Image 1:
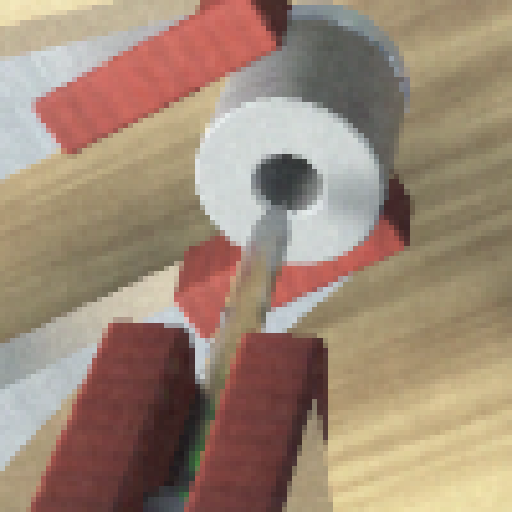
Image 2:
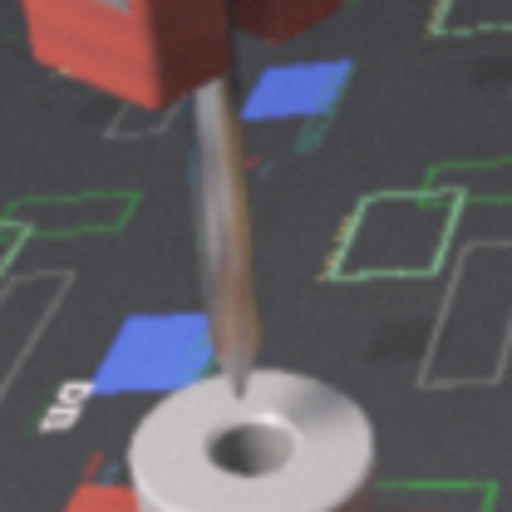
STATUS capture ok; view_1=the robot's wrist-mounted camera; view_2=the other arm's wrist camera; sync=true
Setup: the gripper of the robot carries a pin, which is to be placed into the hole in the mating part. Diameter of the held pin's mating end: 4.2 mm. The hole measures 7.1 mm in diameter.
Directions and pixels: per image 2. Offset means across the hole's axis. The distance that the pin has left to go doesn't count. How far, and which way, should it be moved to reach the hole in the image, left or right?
1 mm right
